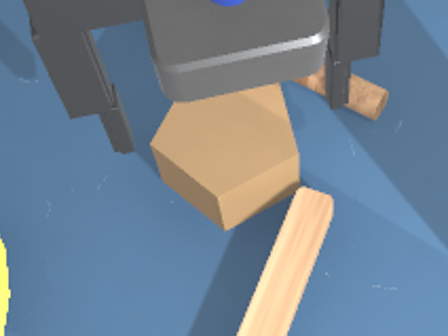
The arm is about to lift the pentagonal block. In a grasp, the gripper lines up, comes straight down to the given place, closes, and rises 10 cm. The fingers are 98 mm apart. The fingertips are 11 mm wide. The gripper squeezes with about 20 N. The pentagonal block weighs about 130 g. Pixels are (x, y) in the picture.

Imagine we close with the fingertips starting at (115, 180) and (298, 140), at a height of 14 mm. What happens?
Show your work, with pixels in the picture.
Way in: clear.
The fingers overlap it by 26 mm from their tips.
Width at the pads: 70 mm
Once gripped, the pads press on it head-on.
Weight: about 130 g
Center of mass: (230, 147), 4 mm horizontally from the middle of where it's gripped
The pads can hold that.
Answer: It's held firmly, and lifts cleanly.
